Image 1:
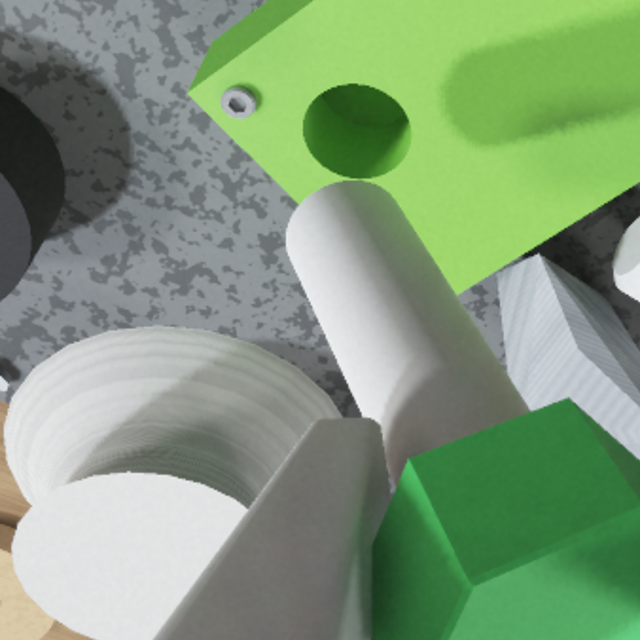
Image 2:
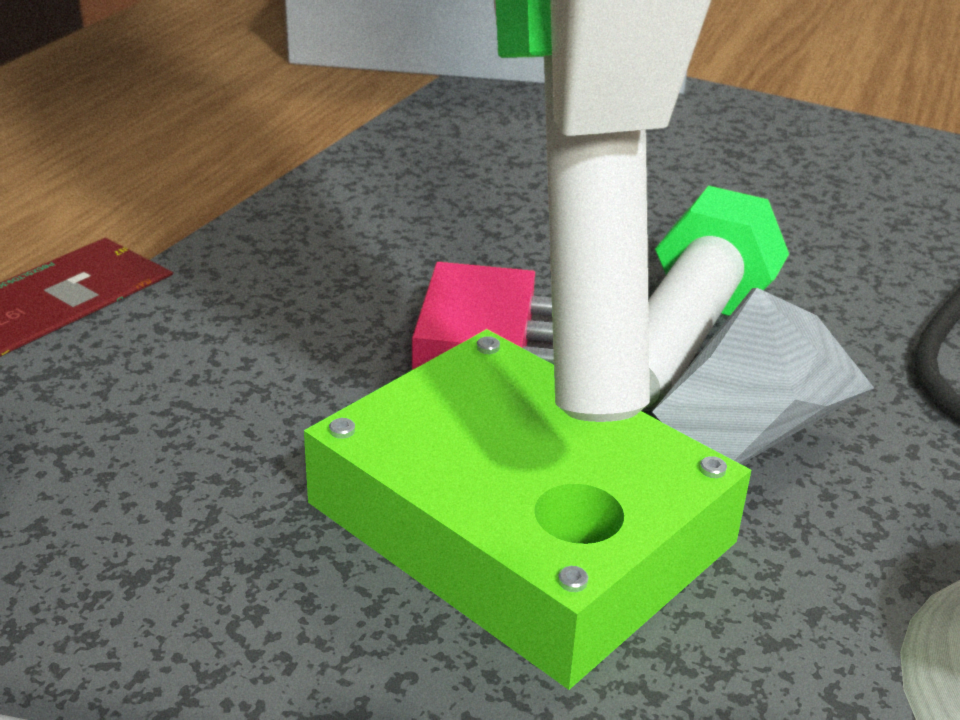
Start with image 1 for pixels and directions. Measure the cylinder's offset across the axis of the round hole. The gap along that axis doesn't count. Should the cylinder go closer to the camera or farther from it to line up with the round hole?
Closer
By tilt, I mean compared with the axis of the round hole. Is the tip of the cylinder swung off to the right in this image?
No.
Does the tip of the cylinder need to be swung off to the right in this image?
Yes.
